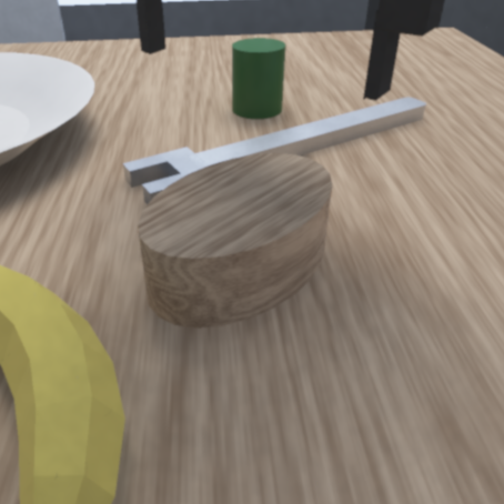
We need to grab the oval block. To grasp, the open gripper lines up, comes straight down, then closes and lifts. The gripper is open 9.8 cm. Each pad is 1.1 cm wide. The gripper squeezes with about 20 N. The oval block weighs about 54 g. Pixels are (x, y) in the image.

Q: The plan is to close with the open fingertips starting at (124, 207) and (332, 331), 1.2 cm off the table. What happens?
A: It's held firmly, and lifts cleanly.
